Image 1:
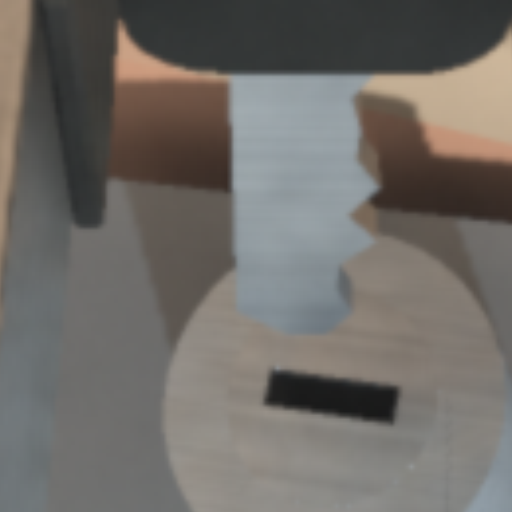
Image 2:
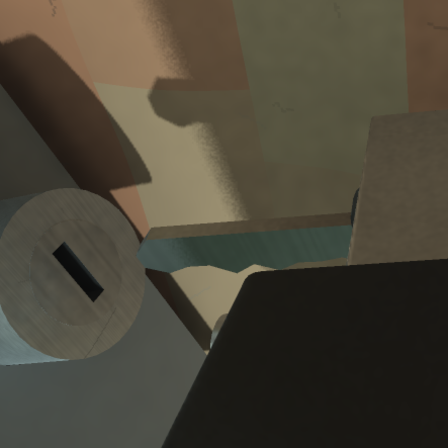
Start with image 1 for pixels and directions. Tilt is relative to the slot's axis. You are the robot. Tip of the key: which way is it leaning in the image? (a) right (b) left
b
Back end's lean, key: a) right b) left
a
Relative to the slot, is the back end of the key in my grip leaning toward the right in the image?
Yes
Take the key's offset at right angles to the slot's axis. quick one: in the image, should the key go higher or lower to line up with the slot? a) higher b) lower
b
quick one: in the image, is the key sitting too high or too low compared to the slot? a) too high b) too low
a
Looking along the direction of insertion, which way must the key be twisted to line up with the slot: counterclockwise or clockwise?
clockwise
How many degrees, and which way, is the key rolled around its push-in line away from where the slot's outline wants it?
12° counterclockwise.
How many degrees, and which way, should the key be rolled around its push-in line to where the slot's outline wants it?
12° clockwise.
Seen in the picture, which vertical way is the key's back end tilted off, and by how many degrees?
Up, 7°
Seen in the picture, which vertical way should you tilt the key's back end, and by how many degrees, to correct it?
Down, 7°
